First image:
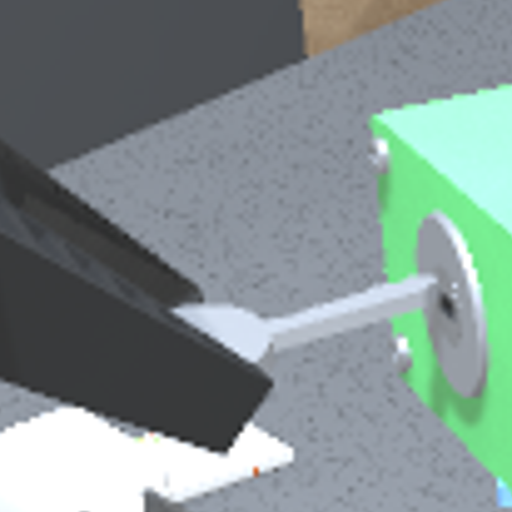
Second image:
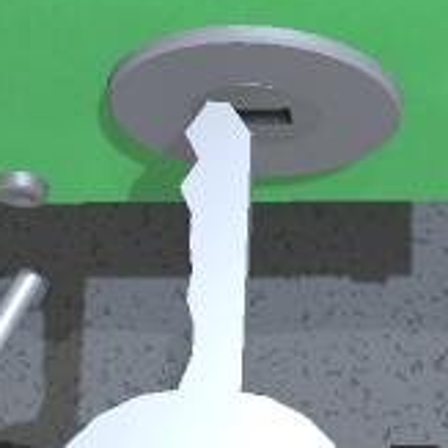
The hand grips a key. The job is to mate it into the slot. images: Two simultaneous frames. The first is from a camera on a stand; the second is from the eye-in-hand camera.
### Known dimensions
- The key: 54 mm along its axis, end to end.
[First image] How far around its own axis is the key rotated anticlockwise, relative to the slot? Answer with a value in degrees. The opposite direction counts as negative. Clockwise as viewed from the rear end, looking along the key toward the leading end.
-2
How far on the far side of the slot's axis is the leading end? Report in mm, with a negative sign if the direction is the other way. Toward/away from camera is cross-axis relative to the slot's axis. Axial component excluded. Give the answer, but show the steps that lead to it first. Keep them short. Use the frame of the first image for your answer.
The first image: leading end at (437, 285), slot at (447, 306)
The second image: leading end at (220, 107), slot at (256, 116)
Let g be the gap along the axis, d the offset away from the first image's camera, and s the offset downward in the first image
s ≈ -3.2 mm
In the first image it looks 0.8 mm out along the axis: 0.96 g + 0.28 d = 0.8
In the second image it looks -3.3 mm across the axis (right is positive): -0.85 d + 0.52 s = -3.3
Solving: g = 0.3 mm, d = 1.9 mm
Answer: 1.9
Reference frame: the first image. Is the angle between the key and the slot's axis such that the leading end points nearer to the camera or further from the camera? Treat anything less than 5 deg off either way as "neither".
neither
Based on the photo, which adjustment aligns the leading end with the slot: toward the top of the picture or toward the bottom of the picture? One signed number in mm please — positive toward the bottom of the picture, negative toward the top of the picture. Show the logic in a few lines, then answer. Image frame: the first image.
Leading end at (437, 285), slot at (447, 306)
Gap along the axis ≈ 0.2 mm
Pushed straight in, it lands at (438, 285)
Its miss has a component of 22.1 px toward the top of the picture
Scale that way ≈ 6.9 px/mm
Offset = 22.1 / 6.9 = 3.2 mm
Answer: 3.2
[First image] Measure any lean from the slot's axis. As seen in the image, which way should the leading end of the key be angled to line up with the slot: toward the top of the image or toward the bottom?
bottom
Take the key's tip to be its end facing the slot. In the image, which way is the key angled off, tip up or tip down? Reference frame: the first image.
Tip up
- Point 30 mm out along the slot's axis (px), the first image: (250, 351)
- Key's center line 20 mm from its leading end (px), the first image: (308, 323)
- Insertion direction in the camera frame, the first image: [0.93, -0.16, 0.34]
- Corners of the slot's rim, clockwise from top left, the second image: (218, 108), (289, 107), (293, 124), (223, 124)
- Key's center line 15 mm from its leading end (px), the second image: (213, 266)
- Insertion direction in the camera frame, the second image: [0.01, -0.96, 0.28]
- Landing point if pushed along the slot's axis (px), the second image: (220, 105)
